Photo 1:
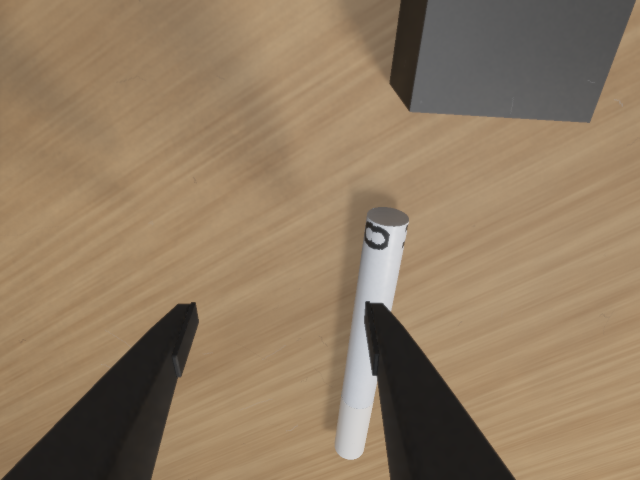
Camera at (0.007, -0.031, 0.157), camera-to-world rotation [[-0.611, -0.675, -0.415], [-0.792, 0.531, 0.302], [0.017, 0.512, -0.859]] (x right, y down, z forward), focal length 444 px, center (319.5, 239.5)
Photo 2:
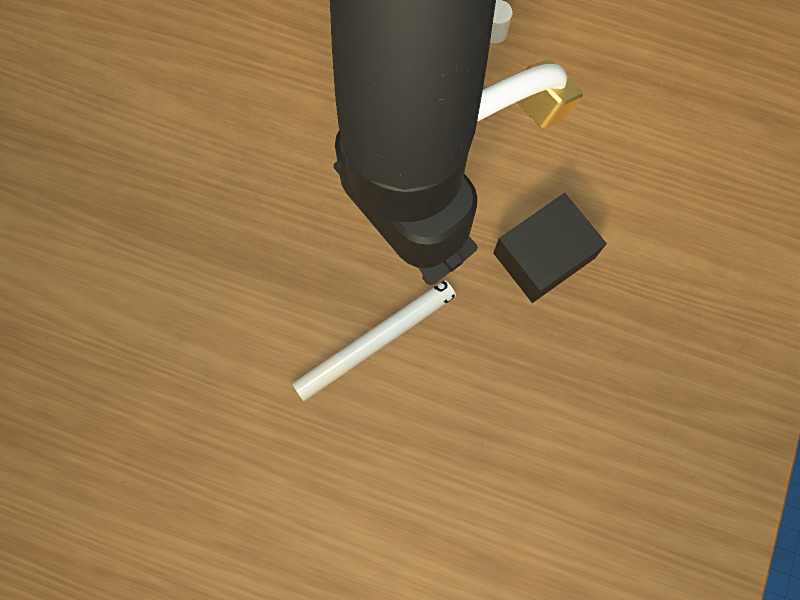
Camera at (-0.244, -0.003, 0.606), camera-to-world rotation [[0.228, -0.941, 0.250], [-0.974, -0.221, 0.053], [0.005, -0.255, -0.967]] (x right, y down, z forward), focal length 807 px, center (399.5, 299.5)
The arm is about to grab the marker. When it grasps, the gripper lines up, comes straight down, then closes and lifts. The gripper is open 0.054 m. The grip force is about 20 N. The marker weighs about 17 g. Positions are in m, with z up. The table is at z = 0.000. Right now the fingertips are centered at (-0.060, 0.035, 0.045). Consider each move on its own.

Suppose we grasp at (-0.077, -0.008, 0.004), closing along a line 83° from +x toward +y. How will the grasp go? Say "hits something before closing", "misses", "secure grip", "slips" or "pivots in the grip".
slips

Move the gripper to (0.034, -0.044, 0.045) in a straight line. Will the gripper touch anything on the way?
No

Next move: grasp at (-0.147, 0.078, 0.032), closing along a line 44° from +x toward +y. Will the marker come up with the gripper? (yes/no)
no

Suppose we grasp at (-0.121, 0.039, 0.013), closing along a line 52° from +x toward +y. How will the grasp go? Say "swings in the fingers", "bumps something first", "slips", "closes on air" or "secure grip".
slips

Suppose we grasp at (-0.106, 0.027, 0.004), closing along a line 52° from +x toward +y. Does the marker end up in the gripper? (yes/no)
yes

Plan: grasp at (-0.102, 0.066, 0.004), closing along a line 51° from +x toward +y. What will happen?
A finger hits the marker on the way in.
